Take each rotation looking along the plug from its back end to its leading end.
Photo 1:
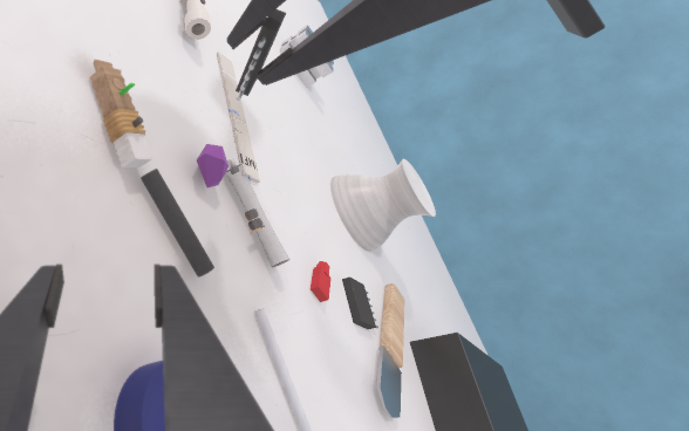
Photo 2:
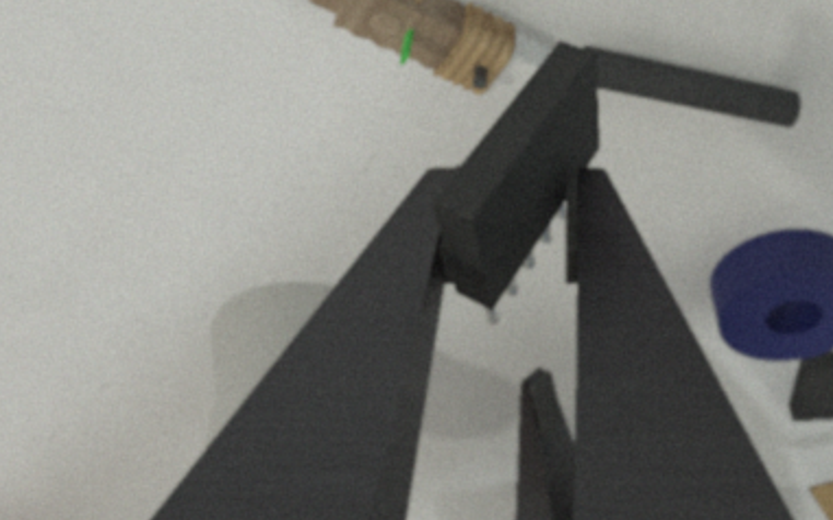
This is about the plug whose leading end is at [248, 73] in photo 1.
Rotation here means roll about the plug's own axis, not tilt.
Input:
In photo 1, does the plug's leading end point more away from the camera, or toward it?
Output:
toward

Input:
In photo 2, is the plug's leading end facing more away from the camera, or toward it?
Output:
away

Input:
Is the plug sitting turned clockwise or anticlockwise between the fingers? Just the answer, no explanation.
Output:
clockwise
